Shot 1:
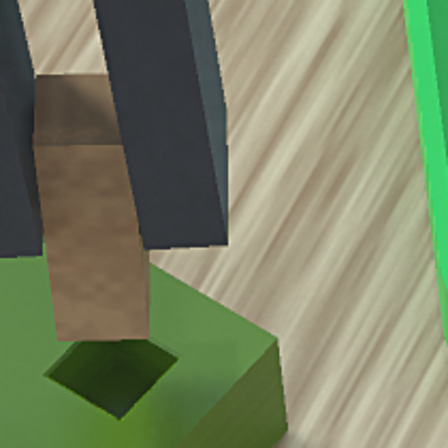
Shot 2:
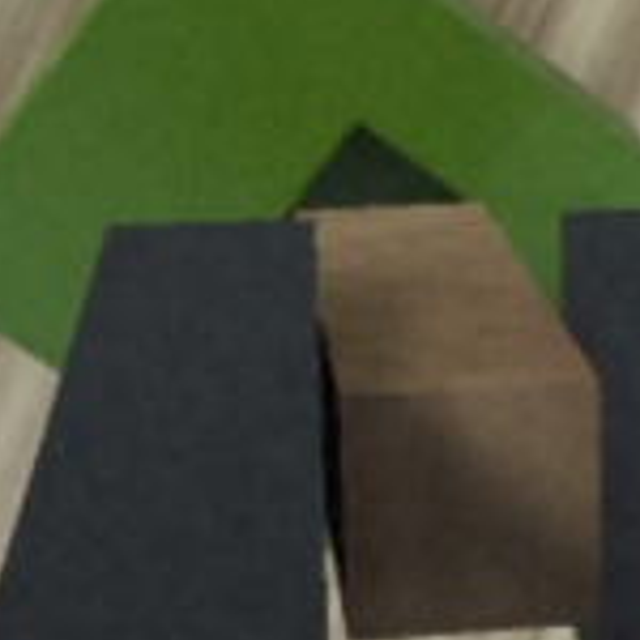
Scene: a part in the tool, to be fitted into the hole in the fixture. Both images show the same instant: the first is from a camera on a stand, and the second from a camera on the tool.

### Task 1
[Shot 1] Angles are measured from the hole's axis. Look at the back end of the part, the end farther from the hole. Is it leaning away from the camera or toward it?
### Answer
Away
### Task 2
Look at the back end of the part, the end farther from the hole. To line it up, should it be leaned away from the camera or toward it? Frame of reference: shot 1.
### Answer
Toward it
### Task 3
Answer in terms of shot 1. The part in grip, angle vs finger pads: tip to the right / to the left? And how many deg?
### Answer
Left, 3.2°
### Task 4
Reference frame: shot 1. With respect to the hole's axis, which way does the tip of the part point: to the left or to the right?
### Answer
Left
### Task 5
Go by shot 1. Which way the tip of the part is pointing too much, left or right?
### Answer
It points too much to the left.
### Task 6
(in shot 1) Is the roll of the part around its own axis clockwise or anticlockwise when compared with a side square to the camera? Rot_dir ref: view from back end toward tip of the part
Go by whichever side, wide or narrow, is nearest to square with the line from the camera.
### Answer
Clockwise
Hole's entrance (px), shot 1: [113, 365]
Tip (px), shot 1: [104, 304]
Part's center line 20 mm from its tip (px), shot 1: [92, 194]
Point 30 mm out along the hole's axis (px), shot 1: [87, 212]
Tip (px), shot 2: [392, 296]
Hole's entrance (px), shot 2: [377, 242]
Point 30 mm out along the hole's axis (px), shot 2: [414, 407]
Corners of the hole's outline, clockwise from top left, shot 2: [359, 123], [499, 224], [394, 358], [253, 261]
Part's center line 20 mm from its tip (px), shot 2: [432, 403]
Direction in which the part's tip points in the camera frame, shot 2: [-0.15, -0.21, 0.96]
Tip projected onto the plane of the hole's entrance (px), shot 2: [379, 240]
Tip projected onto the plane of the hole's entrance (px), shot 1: [114, 364]
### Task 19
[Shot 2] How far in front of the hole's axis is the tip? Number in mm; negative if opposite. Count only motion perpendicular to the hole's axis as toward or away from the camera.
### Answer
0.1
